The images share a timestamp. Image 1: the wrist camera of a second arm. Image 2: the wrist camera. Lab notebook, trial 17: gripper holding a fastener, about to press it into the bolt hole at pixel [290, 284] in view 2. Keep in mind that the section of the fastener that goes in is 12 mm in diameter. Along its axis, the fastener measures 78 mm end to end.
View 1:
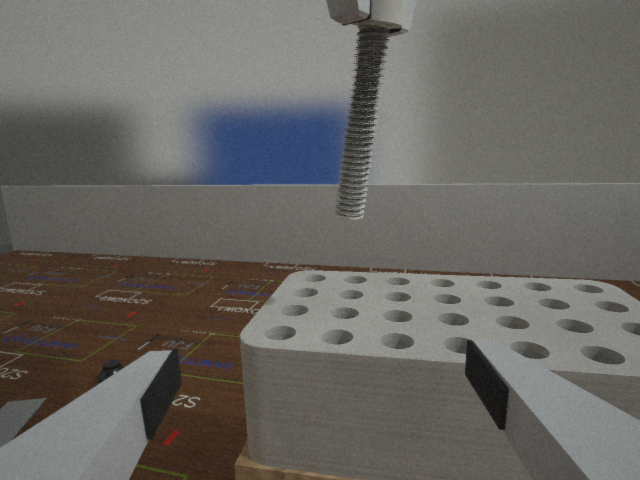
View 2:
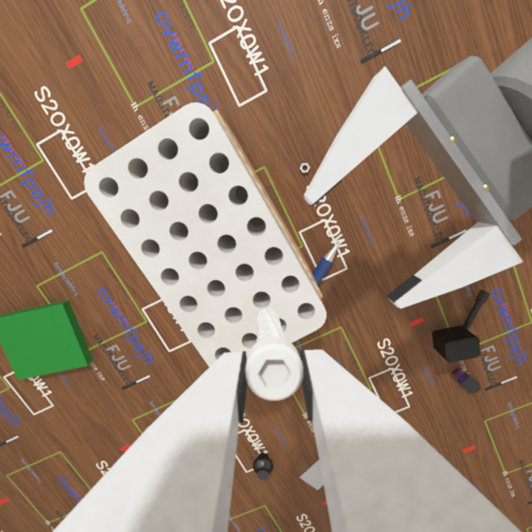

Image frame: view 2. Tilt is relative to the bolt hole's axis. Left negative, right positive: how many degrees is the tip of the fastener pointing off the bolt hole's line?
-3°
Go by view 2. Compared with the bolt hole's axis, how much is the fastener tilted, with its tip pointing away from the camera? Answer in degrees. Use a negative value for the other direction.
11
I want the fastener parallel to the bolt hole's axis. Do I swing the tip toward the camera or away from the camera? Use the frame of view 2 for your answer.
toward
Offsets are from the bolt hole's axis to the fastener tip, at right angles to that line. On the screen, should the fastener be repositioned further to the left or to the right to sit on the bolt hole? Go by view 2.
It should be repositioned further to the right.
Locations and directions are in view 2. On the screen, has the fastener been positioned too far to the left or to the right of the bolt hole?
It has been positioned too far to the left.
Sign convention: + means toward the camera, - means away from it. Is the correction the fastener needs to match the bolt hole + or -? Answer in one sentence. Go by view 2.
The correction is +.
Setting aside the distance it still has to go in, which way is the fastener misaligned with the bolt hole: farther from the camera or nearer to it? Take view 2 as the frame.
Farther
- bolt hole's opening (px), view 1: [337, 336]
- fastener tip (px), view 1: [349, 215]
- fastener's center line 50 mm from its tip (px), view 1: [366, 82]
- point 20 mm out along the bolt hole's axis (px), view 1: [336, 288]
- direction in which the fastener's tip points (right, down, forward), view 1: [-0.09, 0.93, 0.36]
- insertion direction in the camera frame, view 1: [0.03, 0.97, 0.23]
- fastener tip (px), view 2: [268, 318]
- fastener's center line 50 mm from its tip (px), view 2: [271, 346]
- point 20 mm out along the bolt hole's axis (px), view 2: [292, 294]
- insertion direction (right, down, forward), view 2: [0.00, -0.25, 0.97]
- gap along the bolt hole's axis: 4.53 cm
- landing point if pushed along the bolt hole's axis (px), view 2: [268, 291]
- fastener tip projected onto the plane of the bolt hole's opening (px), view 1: [350, 320]
